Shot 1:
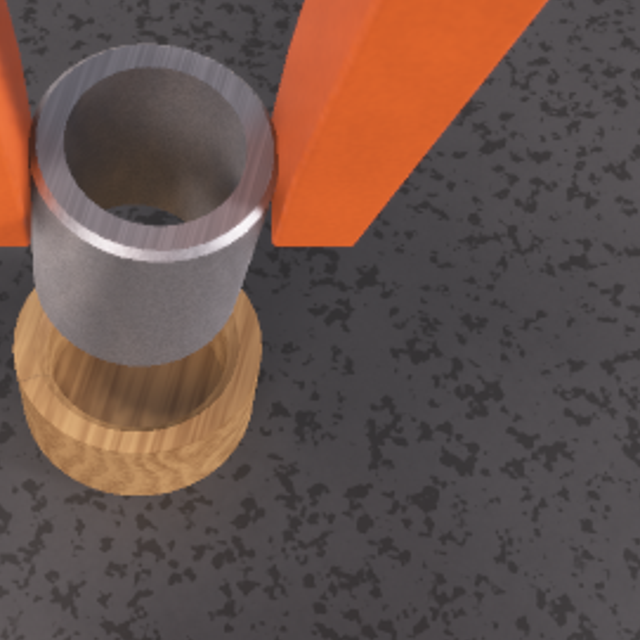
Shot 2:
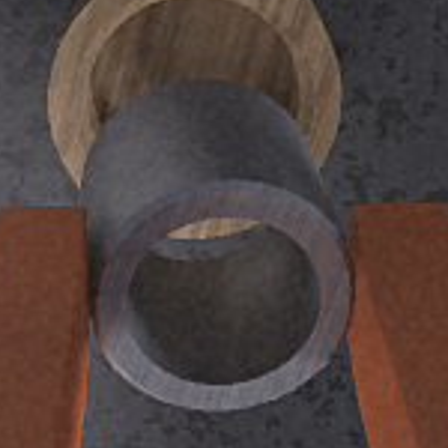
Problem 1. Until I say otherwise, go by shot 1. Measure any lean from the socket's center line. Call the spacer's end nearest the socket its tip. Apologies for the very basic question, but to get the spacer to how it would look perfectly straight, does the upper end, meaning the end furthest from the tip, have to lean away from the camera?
Yes
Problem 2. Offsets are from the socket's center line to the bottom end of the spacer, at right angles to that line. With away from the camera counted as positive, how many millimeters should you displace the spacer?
4.2 mm
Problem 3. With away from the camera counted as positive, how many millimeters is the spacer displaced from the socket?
-4.2 mm
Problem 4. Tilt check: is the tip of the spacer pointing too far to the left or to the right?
left
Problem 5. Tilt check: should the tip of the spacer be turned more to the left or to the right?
right
